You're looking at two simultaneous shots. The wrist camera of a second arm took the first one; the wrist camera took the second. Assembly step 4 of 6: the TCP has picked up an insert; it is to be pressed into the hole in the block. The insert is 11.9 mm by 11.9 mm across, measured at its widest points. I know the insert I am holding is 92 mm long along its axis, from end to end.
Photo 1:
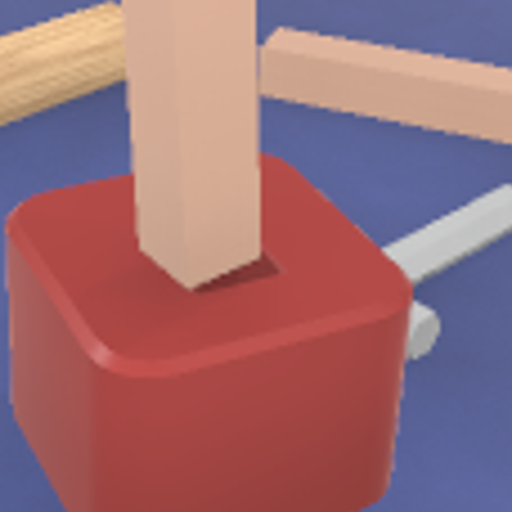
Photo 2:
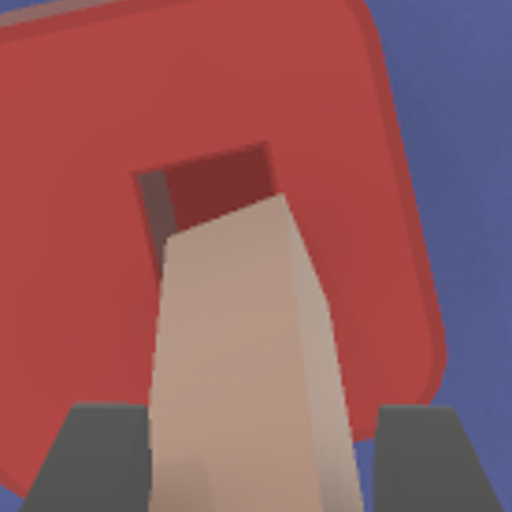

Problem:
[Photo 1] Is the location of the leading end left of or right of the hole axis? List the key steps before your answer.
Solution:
Leading end at [199, 255], hole at [222, 257]
Gap along the axis ≈ 2.9 mm
Pushed straight in, it lands at [198, 273]
Its miss has a component of 22.5 px left
Scale that way ≈ 7.23 px/mm
Offset = 22.5 / 7.23 = 3.1 mm
So: left

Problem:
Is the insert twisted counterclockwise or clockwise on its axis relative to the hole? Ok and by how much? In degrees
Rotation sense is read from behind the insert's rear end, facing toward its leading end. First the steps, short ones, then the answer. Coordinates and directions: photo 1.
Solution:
Across its leading end, its midline runs from [165, 269] to [232, 241]
Matched to the hole, that would run from [162, 266] to [235, 244]
So it's rolled about 9° counterclockwise
So: counterclockwise, 9 degrees

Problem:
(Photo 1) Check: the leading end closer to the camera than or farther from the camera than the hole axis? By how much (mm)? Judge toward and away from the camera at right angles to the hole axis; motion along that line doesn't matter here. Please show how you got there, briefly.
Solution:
Leading end at [199, 255], hole at [222, 257]
Gap along the axis ≈ 2.9 mm
Pushed straight in, it lands at [198, 273]
Its miss has a component of 16.5 px closer to the camera
Scale that way ≈ 4.0 px/mm
Offset = 16.5 / 4.0 = 4.1 mm
So: closer, 4.1 mm

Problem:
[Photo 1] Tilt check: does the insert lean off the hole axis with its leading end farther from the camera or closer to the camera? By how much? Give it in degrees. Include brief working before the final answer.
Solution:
If it were straight, the insert would be seen about 57° from end-on
It's seen about 55° from end-on
Its rear end leans 57 - 55 = 2° closer to the camera, so its leading end points farther from the camera
So: farther, 2 degrees
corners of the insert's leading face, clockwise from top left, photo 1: [143, 250], [209, 223], [256, 259], [188, 289]
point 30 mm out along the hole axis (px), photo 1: [231, 63]
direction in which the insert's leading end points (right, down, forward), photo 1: [0.03, 0.86, 0.50]
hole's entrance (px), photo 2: [215, 224]
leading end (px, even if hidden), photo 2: [247, 270]
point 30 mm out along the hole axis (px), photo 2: [207, 283]
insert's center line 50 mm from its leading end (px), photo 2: [255, 446]
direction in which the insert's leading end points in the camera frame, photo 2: [-0.04, -0.15, 0.99]
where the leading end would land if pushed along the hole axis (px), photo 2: [248, 265]
